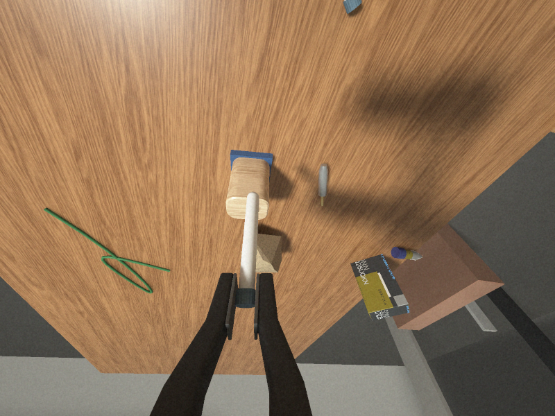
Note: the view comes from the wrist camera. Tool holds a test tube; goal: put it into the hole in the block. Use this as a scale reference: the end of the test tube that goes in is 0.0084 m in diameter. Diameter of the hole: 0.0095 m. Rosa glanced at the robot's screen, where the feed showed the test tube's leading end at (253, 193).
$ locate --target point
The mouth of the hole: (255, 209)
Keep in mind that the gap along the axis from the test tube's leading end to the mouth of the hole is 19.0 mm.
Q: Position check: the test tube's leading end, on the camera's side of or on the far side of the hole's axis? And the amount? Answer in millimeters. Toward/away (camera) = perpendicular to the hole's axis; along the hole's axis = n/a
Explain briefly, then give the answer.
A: Tip at (253, 193), hole at (255, 209)
Gap along the axis ≈ 19.0 mm
Pushed straight in, it lands at (254, 174)
Its miss has a component of 33.8 px towards the camera
Scale that way ≈ 0.8 px/mm
Offset = 33.8 / 0.8 = 42.2 mm
=> 42.2 mm to the camera's side

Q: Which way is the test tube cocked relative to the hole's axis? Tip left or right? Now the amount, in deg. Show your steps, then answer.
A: Tip at (253, 193)
50 mm back along its center line: (248, 261)
If it were straight, that would be at (248, 260)
The difference has a component of 0.1 px right
At about 1.81 px/mm, that's 0.1 / 1.81 = 0.1 mm
Its tail end leans asin(0.1 / 50) = 0° that way
=> 0 degrees

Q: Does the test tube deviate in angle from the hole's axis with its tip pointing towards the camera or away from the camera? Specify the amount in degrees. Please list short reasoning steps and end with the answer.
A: If it were straight, the test tube would be seen about 48° from end-on
It's seen about 50° from end-on
Its tail end leans 50 - 48 = 2° away from the camera, so its tip points towards the camera
=> 2 degrees towards
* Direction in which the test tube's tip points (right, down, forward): [-0.02, -0.80, 0.60]
